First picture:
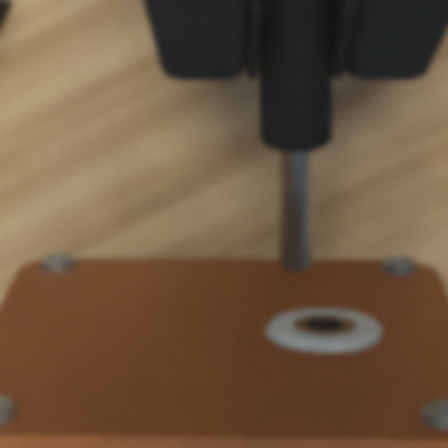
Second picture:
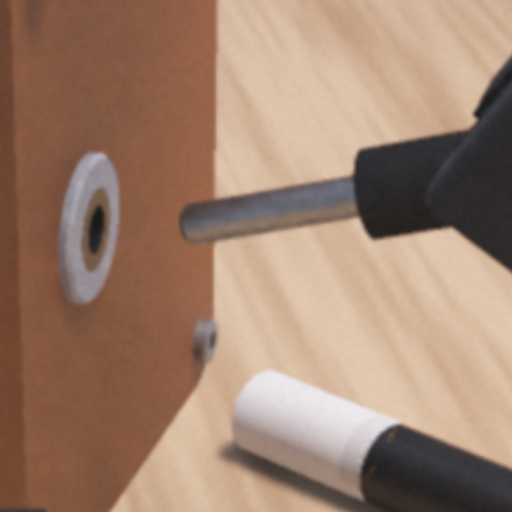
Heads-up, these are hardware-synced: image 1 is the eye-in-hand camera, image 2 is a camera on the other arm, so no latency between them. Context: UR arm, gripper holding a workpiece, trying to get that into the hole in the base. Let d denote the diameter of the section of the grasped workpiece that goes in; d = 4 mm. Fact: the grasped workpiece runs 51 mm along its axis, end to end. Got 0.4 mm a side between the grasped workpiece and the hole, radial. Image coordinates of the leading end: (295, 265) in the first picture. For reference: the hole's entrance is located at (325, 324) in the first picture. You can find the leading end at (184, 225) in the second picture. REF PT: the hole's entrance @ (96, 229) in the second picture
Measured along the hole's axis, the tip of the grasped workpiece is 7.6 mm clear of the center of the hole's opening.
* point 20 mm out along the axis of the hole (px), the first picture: (327, 167)
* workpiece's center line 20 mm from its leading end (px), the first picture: (295, 121)
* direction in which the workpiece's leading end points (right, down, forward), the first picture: [0.02, 0.87, 0.49]
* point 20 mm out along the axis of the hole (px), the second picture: (303, 254)
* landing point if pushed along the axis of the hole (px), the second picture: (108, 217)
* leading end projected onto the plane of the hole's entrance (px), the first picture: (295, 324)
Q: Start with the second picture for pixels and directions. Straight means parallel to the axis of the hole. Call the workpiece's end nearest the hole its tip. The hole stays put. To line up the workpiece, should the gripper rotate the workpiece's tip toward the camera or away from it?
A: Rotate the tip 6.1° toward the camera.
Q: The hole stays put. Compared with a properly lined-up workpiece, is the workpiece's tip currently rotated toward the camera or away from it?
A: The tip is rotated 6.1° away from the camera.
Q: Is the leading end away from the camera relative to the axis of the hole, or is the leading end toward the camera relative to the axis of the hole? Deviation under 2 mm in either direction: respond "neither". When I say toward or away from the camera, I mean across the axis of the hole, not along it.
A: away
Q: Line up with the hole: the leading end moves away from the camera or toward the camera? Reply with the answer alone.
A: toward
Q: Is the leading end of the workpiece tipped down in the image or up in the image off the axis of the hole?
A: down
